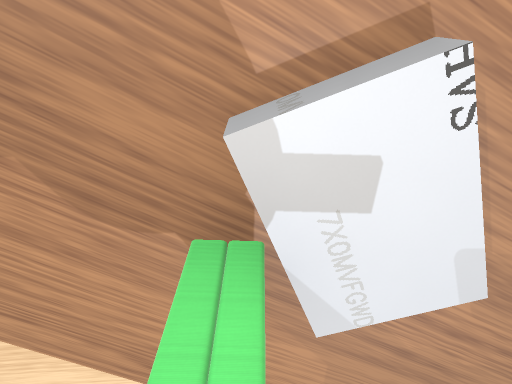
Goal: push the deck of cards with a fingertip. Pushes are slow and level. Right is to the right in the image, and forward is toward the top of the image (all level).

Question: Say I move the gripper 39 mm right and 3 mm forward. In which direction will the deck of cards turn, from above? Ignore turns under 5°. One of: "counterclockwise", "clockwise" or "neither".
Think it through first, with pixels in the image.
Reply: The push goes from (228, 264) to (336, 259).
In the image, it goes mostly right.
The center of mass is at (365, 213). Projected to the push's height, it's at (369, 220).
The push's line passes below the center of mass.
Pushing right, below the center of mass, turns it counterclockwise.
Answer: counterclockwise
